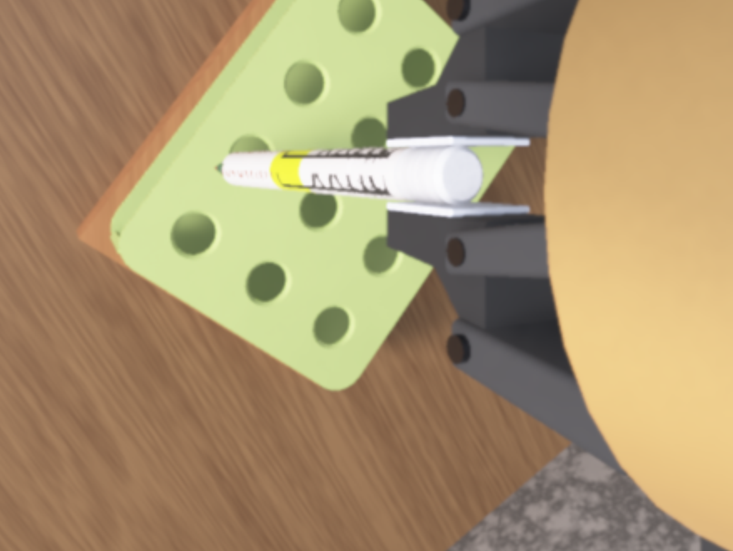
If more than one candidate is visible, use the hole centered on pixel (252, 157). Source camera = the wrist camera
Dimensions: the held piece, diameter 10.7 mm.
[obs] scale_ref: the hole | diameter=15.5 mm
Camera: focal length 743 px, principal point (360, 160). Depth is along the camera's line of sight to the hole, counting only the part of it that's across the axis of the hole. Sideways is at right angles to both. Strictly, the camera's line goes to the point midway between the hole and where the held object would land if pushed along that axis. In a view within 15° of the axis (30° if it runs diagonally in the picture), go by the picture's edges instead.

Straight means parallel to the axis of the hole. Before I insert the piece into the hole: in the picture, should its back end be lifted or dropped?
Dropped
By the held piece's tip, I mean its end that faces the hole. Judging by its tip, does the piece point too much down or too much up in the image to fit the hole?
down
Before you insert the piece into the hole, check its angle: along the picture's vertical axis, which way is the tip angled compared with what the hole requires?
Down
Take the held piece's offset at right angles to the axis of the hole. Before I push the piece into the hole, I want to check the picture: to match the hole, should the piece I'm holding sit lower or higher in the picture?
higher
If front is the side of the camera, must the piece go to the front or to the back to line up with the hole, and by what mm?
To the back, 11 mm.
